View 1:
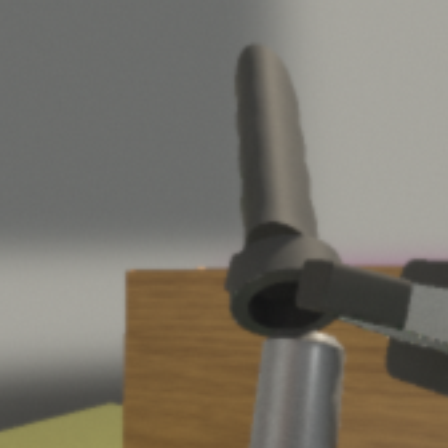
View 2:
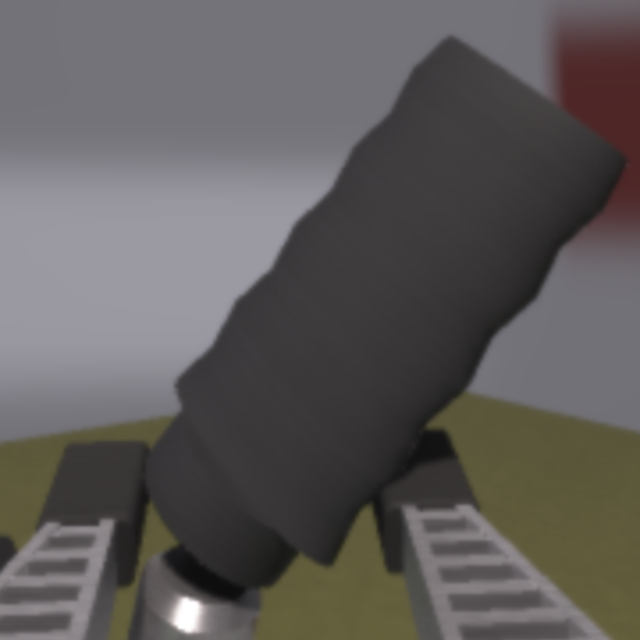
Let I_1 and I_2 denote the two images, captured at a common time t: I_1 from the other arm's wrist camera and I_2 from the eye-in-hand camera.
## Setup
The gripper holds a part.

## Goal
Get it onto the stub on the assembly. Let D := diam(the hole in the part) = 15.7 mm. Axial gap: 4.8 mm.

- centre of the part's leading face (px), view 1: x=289, y=306
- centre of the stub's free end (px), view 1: x=305, y=336
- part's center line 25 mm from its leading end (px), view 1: x=278, y=208
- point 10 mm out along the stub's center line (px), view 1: x=310, y=284
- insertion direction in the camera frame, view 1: [-0.12, 0.89, -0.44]
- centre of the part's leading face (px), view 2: x=212, y=514
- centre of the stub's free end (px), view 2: x=204, y=571
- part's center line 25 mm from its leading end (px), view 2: x=330, y=359
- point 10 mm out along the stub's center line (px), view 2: x=220, y=494
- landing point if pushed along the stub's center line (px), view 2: x=204, y=550
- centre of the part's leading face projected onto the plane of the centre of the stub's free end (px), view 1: x=285, y=332
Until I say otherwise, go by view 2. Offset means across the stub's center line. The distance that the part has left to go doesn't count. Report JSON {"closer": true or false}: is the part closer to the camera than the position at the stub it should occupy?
{"closer": false}
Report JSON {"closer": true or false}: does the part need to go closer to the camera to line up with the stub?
{"closer": true}
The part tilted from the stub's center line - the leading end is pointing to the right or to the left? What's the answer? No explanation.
left
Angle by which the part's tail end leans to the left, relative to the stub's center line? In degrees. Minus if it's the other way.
-25
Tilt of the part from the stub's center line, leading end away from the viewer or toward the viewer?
toward
